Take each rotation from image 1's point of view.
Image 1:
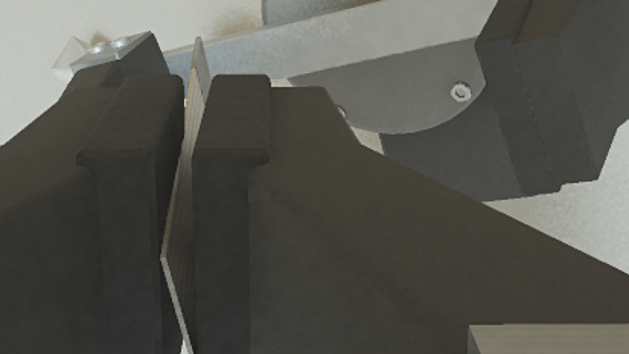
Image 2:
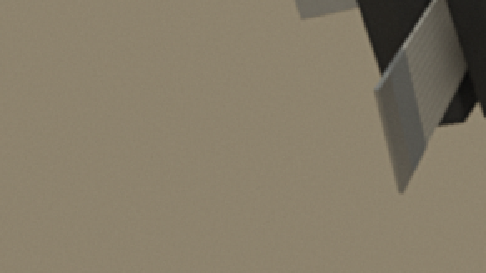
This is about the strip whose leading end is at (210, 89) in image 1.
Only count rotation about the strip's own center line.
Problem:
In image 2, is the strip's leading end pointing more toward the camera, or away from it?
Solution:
toward
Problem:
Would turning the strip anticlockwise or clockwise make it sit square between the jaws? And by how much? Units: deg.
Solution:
10° clockwise
